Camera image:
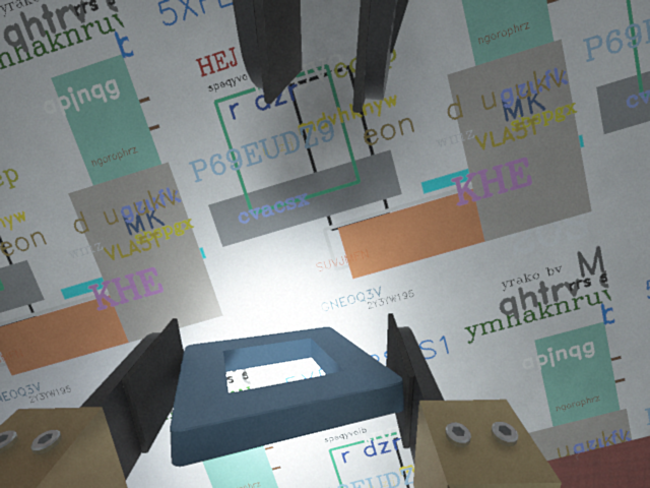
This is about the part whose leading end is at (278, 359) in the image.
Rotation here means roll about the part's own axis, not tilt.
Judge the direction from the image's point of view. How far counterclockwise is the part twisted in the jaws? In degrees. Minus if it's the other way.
21
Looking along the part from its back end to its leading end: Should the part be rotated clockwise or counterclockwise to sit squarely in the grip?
counterclockwise
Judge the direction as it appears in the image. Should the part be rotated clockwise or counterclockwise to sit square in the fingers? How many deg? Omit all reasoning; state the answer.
21° clockwise
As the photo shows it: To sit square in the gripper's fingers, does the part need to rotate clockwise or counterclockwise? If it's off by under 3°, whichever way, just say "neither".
clockwise
